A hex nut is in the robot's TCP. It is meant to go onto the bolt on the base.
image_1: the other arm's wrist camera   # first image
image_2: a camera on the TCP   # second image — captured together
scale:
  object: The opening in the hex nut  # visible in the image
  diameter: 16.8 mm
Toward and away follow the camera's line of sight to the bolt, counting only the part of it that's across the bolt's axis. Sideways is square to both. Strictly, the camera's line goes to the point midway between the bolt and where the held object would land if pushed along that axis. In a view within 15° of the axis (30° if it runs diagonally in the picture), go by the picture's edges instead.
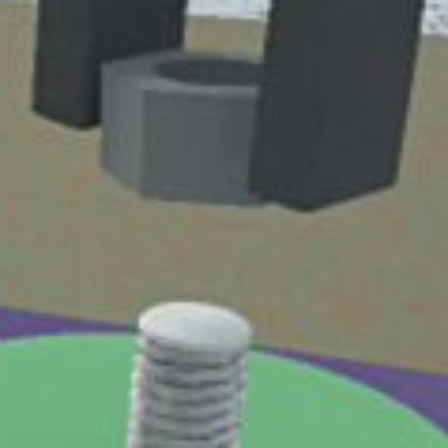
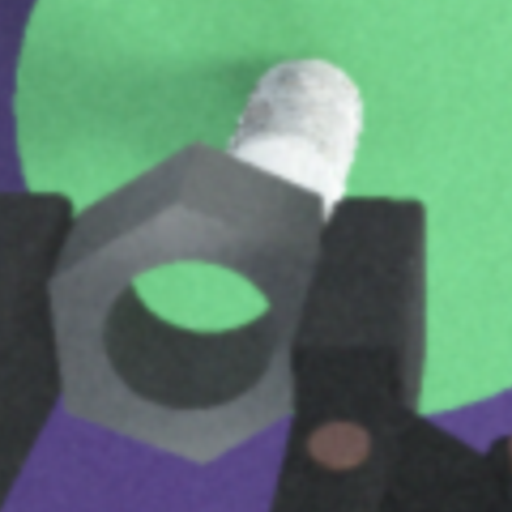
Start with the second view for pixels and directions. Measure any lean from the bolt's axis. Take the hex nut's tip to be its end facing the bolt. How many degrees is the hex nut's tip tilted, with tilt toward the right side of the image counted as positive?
-5°

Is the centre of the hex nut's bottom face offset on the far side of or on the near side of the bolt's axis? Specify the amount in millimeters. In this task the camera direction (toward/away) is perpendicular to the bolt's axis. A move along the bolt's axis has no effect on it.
2 mm to the near side

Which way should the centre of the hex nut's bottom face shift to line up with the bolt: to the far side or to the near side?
far side
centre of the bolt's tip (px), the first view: (196, 322)
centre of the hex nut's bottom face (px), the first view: (213, 178)
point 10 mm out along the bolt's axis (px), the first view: (203, 253)
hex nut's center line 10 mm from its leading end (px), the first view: (217, 100)
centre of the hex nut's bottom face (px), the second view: (209, 263)
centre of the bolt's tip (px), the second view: (275, 194)
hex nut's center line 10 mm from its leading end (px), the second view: (195, 316)
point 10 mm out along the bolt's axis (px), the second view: (260, 236)
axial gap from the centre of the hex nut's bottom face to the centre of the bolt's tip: 22 mm
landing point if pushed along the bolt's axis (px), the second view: (249, 166)
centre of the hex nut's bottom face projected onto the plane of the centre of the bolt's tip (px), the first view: (195, 336)

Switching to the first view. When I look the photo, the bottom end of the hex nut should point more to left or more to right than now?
left

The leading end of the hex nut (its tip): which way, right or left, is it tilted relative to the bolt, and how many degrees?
Right, 4°
